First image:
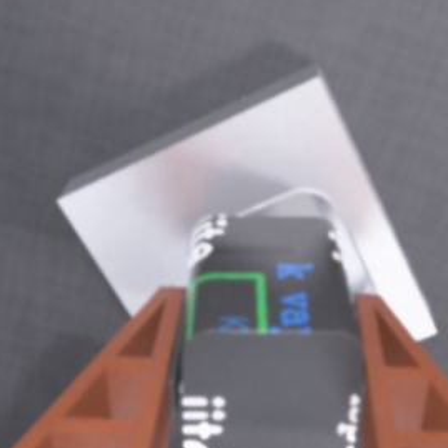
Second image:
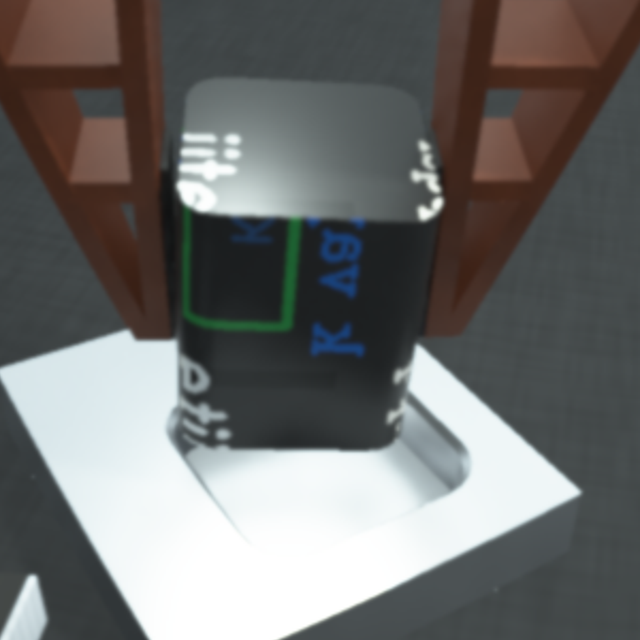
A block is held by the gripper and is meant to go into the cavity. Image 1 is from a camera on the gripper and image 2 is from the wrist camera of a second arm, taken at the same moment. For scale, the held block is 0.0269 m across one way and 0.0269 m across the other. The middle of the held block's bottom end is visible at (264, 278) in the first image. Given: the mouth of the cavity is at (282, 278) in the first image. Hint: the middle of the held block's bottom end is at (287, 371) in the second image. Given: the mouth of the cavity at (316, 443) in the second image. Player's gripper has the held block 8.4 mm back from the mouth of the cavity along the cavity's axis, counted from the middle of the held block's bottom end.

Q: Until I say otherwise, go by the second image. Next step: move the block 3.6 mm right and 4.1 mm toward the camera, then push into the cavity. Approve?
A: No. Swing the block's tail end 3° left and 5° away from the camera, pivoting on its leading end. Turn it 28° counterclockwise, as seen from its tail end. Then make that move, and guide it straight in.
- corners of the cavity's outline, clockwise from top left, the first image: (178, 245), (321, 183), (383, 310), (248, 363)
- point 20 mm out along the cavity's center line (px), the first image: (282, 331)
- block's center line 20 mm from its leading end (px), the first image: (268, 345)
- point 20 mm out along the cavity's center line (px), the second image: (318, 316)
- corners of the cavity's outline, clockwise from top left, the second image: (157, 412), (353, 344), (484, 471), (270, 565)
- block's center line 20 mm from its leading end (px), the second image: (298, 245)
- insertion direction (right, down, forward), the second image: [-0.06, 0.88, 0.47]
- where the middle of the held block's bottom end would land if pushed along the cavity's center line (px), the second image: (287, 421)
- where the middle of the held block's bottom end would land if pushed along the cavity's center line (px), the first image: (265, 258)

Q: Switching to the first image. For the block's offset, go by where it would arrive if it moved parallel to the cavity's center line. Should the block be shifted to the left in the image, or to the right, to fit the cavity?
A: It should be shifted to the right.
